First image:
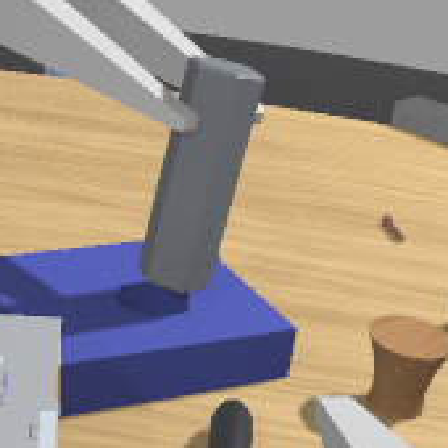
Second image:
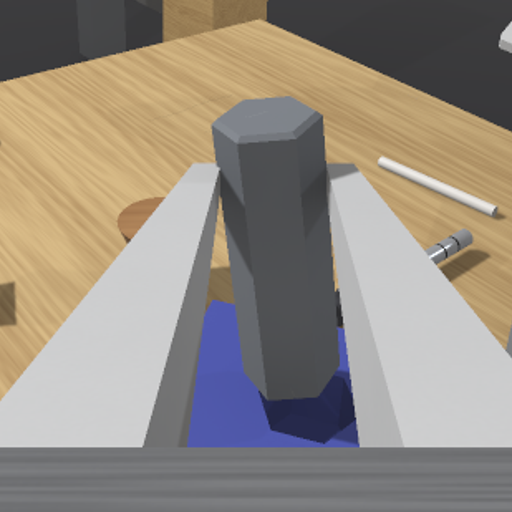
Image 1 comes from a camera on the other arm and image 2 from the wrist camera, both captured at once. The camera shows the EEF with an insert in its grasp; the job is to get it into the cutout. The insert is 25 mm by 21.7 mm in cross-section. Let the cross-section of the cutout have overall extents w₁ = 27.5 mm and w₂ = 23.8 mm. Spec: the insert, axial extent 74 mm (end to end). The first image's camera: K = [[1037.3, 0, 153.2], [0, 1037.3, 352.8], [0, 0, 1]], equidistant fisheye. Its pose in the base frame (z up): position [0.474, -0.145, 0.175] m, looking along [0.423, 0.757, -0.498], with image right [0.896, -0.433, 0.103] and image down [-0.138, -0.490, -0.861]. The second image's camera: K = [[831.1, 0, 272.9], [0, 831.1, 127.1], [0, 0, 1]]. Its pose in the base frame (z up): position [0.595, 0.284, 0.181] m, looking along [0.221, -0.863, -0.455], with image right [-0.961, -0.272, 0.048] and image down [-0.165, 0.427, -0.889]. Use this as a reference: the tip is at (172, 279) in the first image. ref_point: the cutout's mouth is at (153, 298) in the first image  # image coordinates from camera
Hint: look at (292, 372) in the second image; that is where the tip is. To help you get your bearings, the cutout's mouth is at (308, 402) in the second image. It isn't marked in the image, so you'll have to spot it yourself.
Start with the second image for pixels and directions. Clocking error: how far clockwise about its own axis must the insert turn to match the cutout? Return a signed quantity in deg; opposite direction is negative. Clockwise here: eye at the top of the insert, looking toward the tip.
+16
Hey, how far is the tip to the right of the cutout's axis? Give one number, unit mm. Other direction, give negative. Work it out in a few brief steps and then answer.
Tip at (292, 372), cutout at (308, 402)
Gap along the axis ≈ 7.3 mm
Pushed straight in, it lands at (290, 393)
Its miss has a component of 19.0 px to the left
Scale that way ≈ 3.83 px/mm
Offset = 19.0 / 3.83 = 5.0 mm
So: -5.0
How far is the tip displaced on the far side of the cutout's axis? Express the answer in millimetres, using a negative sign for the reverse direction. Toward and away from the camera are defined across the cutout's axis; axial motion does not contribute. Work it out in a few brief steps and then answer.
The second image: tip at (292, 372), cutout at (308, 402)
The first image: tip at (172, 279), cutout at (153, 298)
Let g be the gap along the axis, d the offset away from the second image's camera, and s the offset to the right in the second image
s ≈ -5.0 mm
In the second image it looks 7.1 mm out along the axis: 0.7 g + 0.71 d + 0.01 s = 7.1
In the first image it looks 7.0 mm out along the axis: 0.89 g - 0.35 d - 0.29 s = 7.0
Solving: g = 7.3 mm, d = 2.8 mm
So: +2.8
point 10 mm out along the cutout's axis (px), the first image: (156, 271)
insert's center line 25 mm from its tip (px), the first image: (190, 209)
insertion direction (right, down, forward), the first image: [-0.10, 0.86, 0.50]
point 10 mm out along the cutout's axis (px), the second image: (311, 373)
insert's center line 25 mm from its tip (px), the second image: (284, 293)
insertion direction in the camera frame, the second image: [-0.05, 0.89, 0.46]
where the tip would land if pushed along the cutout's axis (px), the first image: (169, 299)
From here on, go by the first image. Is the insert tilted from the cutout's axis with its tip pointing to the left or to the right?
left
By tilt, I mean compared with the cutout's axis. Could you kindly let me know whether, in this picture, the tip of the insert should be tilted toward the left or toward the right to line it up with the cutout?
The tip should be tilted toward the right.
